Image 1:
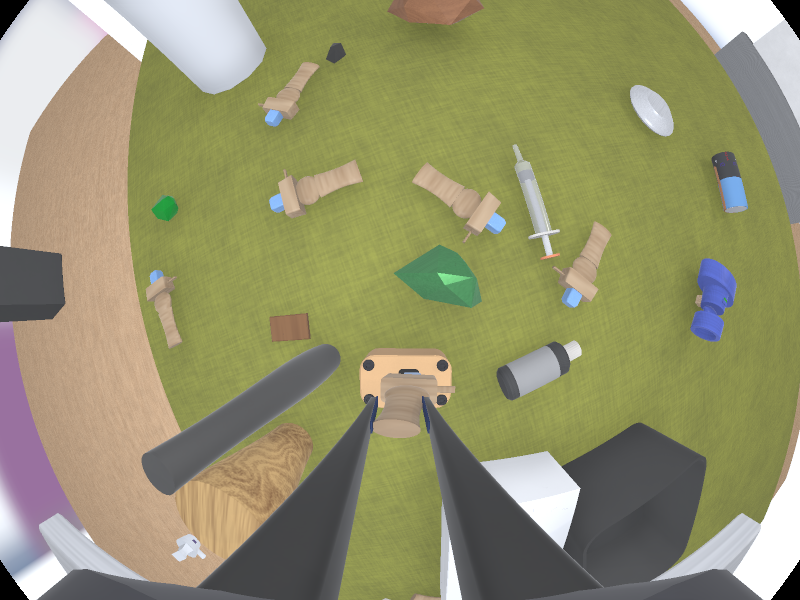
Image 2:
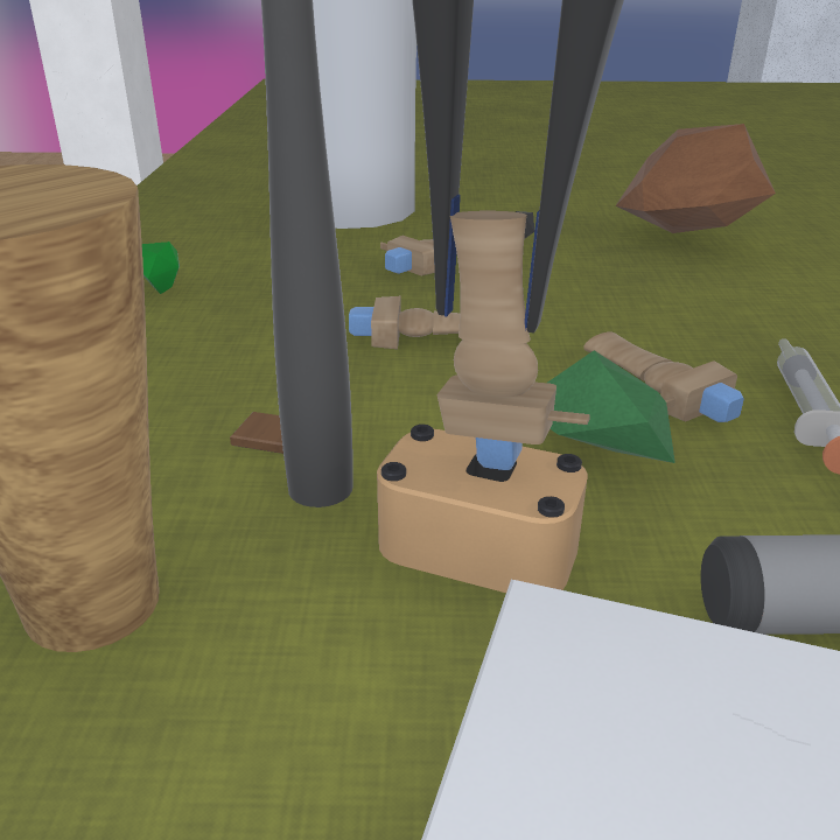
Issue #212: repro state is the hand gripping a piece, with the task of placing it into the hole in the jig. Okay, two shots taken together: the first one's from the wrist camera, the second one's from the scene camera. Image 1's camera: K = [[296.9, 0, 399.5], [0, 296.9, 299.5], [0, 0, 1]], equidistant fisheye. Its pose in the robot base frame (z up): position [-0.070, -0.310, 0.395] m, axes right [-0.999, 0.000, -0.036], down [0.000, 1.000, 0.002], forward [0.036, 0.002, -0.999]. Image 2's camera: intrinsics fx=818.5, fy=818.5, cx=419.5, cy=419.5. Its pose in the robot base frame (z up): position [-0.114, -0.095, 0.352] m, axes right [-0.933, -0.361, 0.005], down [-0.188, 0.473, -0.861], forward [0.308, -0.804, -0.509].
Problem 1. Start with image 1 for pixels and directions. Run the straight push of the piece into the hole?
Not yet. Swing the piece's rear end 6° to the right, pivoting on its tip. Move the piece 2.2 mm to the left. Then slide it straight in.

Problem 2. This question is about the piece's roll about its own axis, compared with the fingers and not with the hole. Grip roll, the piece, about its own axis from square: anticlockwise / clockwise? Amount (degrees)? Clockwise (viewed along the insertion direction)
clockwise, 1°
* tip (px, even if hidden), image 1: (412, 380)
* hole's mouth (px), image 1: (408, 378)
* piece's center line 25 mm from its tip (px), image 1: (407, 394)
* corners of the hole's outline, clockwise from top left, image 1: (398, 369), (418, 369), (418, 388), (398, 388)
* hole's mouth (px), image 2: (491, 466)
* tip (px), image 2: (500, 461)
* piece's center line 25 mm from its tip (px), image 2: (495, 373)
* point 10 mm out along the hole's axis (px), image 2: (493, 433)
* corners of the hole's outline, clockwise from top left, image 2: (477, 451), (518, 460), (506, 482), (464, 473)
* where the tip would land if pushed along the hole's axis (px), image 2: (499, 468)
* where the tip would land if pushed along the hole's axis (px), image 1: (412, 379)
